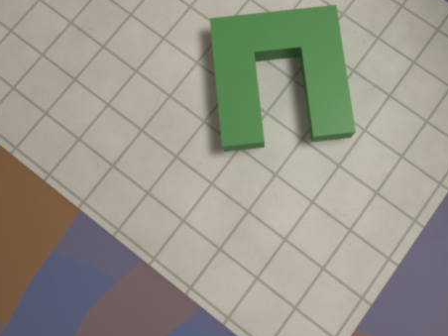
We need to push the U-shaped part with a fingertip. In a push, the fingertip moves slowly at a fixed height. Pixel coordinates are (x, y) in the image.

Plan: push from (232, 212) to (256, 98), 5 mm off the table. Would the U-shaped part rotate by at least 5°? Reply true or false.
true

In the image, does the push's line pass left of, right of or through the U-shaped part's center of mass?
Left of it

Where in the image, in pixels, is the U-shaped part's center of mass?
(279, 71)

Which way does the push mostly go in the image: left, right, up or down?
up
